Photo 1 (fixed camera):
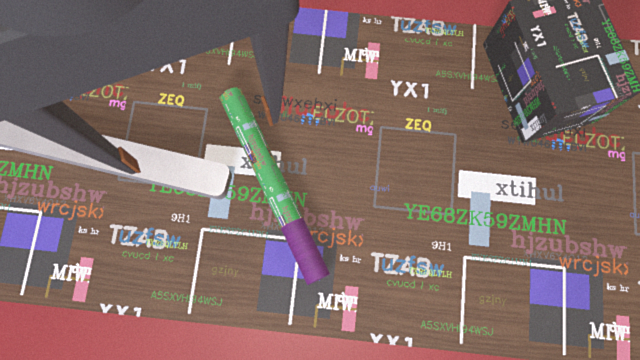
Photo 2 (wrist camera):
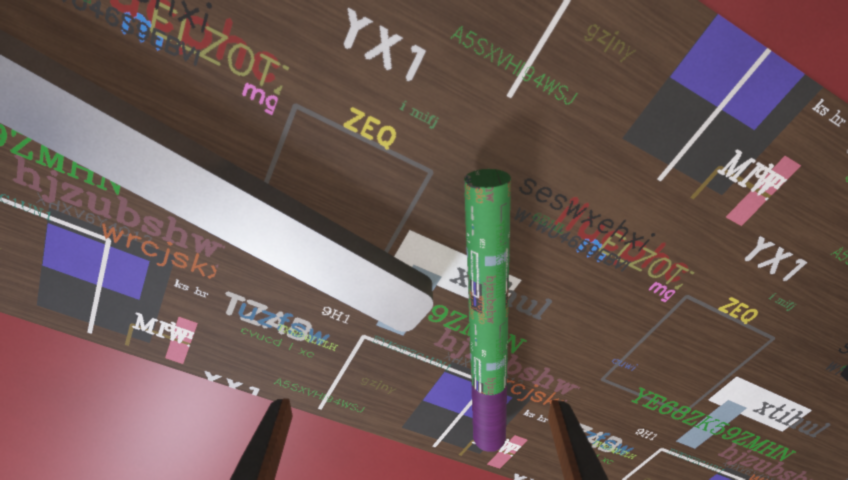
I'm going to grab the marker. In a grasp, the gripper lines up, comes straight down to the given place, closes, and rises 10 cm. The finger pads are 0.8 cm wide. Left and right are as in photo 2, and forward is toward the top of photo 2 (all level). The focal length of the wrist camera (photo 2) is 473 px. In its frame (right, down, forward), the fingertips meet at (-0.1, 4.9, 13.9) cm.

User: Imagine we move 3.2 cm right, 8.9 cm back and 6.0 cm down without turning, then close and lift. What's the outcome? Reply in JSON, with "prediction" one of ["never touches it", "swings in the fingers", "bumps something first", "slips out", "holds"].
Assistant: {"prediction": "holds"}

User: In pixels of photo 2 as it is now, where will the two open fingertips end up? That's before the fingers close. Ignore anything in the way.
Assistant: (409, 428) and (561, 429)

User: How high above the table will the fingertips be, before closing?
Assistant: 0.5 cm

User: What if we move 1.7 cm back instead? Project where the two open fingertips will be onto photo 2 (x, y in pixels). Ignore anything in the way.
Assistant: (299, 442) and (541, 443)

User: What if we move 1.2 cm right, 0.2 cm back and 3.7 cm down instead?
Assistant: (349, 325) and (557, 326)
